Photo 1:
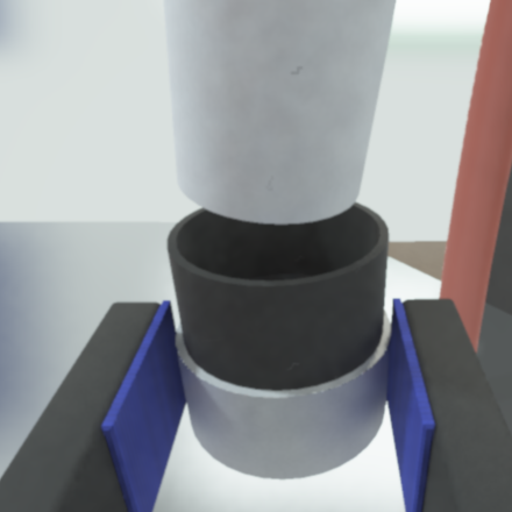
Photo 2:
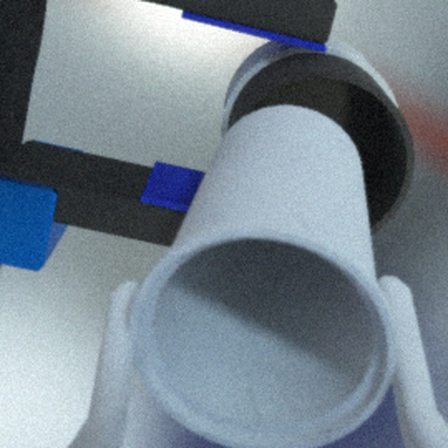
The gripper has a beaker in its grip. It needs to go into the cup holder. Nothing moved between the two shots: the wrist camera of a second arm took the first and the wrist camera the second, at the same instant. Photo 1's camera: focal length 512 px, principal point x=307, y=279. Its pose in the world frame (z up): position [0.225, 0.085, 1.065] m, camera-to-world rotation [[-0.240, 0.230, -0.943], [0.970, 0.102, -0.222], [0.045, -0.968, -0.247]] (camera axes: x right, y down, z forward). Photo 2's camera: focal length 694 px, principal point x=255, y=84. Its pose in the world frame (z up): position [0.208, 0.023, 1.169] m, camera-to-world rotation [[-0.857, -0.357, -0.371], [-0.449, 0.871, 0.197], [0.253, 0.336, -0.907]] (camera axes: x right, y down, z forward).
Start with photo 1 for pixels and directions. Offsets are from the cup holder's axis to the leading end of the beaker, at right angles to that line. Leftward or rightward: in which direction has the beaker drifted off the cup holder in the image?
Leftward

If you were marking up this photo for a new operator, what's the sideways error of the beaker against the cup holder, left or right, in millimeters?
Left, 0.9 mm

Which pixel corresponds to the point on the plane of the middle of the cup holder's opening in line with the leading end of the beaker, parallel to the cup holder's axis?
x=274, y=248

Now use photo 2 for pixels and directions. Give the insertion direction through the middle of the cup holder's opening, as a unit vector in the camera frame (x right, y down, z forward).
[0.00, -0.22, 0.97]

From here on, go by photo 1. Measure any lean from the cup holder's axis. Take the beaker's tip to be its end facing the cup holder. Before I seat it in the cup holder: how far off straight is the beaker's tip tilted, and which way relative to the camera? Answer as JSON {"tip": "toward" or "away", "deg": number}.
{"tip": "away", "deg": 6}

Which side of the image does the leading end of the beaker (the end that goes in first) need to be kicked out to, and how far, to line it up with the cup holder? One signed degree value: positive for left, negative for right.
-6°

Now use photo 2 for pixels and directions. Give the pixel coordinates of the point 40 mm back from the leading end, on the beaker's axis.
x=265, y=310

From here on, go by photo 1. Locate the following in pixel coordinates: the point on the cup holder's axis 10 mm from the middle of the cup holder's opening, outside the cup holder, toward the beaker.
x=275, y=175

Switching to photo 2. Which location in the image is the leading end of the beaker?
x=287, y=175

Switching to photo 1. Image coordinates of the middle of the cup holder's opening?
x=278, y=230

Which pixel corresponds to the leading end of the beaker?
x=269, y=178

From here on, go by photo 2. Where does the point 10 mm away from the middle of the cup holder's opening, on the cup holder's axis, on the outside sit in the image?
x=324, y=181

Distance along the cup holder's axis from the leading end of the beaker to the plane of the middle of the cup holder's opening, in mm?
11.9 mm

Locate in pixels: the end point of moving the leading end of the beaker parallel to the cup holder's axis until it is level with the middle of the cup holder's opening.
x=284, y=154

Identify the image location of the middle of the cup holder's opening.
x=319, y=164

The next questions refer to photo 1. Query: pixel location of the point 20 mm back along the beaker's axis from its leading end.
x=278, y=36

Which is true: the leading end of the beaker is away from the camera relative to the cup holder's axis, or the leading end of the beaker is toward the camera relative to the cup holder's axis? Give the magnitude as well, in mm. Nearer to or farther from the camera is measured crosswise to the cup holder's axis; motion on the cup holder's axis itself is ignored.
Toward, 7.3 mm

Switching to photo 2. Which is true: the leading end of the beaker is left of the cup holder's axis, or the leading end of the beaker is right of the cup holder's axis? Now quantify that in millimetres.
Left, 6.5 mm
